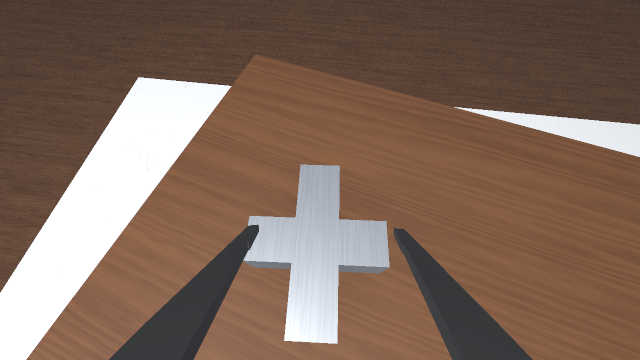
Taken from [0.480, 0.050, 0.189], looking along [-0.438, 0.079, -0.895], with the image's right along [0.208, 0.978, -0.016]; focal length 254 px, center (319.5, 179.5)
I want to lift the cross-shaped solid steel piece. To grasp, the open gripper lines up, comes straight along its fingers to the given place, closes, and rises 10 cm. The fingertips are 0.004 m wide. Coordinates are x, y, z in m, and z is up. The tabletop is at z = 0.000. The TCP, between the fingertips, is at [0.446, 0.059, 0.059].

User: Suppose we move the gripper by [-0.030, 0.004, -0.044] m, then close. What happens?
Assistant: A finger hits the cross-shaped solid steel piece on the way in.
